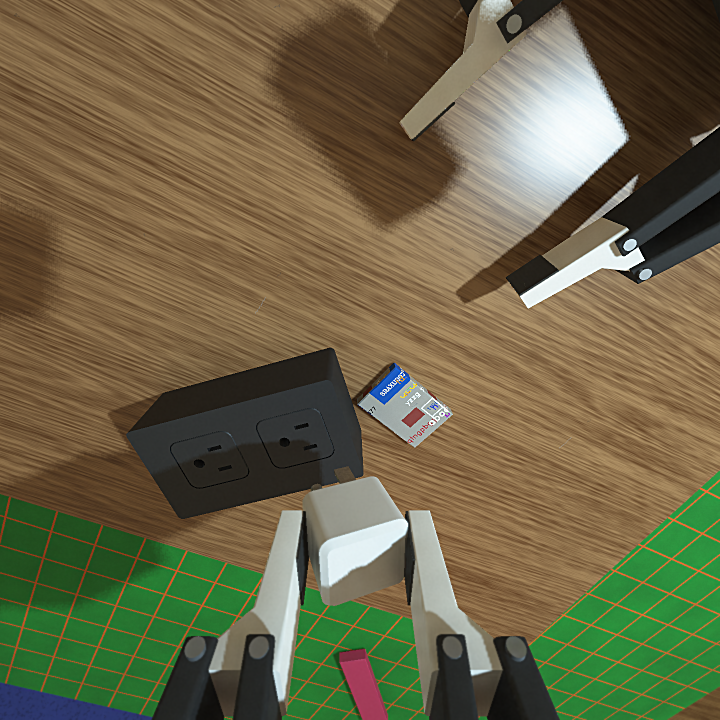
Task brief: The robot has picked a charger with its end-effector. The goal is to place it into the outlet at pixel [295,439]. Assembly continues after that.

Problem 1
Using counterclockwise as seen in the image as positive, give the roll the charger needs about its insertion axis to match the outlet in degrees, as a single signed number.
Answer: 16
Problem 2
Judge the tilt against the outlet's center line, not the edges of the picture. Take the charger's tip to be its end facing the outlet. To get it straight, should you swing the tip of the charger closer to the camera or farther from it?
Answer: closer
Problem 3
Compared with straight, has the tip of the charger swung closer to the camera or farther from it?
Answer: farther
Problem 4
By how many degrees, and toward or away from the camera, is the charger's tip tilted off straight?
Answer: 8 degrees, away from the camera.
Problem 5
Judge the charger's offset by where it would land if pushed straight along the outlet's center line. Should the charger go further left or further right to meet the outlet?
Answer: left
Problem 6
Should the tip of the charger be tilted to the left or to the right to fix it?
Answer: The tip should be tilted to the right.
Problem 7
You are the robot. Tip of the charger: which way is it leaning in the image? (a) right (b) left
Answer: b
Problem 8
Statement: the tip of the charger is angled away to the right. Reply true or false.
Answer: false
